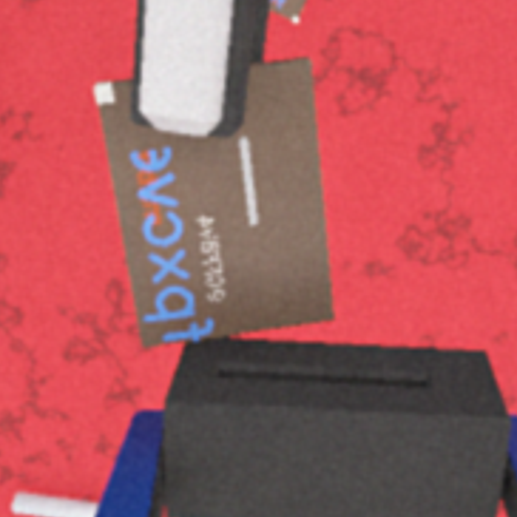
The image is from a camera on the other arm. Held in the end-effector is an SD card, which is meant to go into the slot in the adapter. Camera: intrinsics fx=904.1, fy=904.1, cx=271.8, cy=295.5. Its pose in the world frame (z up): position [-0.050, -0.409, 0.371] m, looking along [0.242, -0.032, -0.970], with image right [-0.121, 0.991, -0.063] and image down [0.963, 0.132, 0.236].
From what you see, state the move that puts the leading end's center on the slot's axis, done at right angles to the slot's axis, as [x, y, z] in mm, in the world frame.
[0.2, 10.4, 6.8]
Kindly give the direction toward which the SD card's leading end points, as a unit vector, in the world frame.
[0.96, 0.22, -0.15]
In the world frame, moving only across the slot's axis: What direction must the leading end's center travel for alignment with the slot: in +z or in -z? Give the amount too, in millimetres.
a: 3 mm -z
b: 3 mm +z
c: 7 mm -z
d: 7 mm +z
d
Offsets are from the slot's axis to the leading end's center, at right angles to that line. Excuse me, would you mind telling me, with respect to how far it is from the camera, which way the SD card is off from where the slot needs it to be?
Too far from the camera
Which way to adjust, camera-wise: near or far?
Near.
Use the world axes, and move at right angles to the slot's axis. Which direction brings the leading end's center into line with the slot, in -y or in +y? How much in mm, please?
+y, 10 mm
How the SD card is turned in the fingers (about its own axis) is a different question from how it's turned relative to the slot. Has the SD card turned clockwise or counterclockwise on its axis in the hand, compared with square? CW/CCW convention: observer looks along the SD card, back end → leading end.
Counterclockwise
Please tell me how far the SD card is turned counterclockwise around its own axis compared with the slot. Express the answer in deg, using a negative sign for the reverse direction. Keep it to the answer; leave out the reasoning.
10
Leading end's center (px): (238, 331)
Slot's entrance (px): (320, 374)
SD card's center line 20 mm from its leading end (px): (217, 175)
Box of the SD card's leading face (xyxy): [141, 315, 335, 349]
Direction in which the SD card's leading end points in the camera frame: [0.11, 0.92, 0.37]
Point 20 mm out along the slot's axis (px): (329, 211)
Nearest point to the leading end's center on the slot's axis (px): (321, 361)
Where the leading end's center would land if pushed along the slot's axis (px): (238, 344)
